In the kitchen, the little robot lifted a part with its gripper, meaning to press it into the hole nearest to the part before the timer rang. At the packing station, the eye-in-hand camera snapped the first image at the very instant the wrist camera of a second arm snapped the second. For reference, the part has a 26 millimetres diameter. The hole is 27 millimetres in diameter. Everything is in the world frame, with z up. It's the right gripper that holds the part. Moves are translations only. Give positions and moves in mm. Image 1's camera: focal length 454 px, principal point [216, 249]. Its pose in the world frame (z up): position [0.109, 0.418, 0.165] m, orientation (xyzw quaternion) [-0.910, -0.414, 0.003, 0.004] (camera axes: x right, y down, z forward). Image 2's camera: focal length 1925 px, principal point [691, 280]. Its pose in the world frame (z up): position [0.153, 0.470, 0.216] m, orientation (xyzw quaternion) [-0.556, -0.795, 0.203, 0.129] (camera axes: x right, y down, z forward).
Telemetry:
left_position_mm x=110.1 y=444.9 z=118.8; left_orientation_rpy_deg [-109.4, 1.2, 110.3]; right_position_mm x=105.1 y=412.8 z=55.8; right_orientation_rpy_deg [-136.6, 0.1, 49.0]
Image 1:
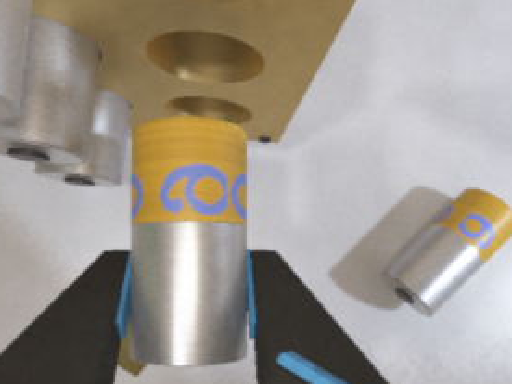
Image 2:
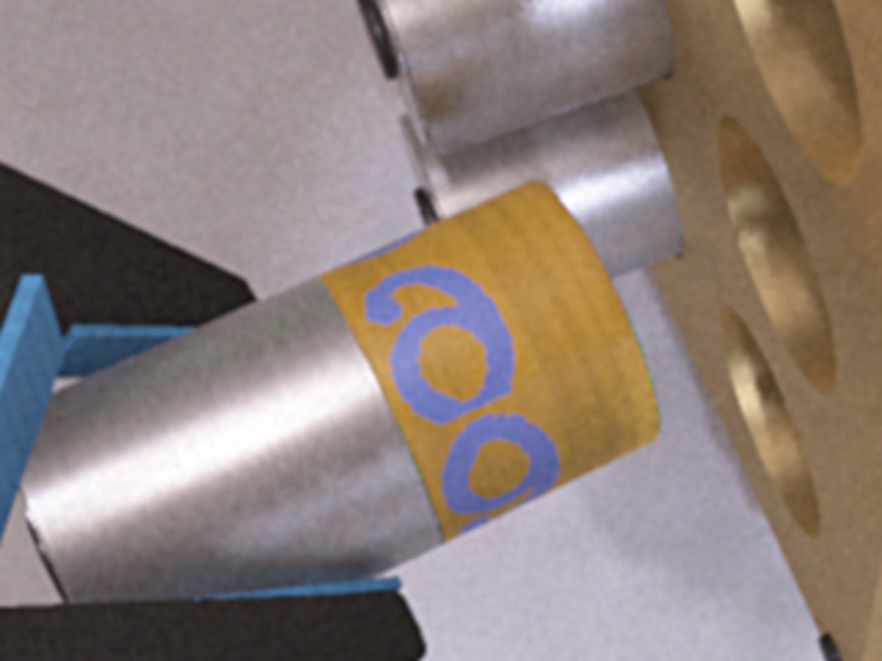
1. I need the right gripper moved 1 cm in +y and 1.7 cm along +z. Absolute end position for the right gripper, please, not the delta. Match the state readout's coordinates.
x=105.1 y=422.8 z=72.8
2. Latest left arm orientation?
[-109.4, 1.2, 110.3]
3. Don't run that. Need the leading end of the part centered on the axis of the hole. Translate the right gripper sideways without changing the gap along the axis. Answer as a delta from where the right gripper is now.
x=1.4 y=1.3 z=1.3
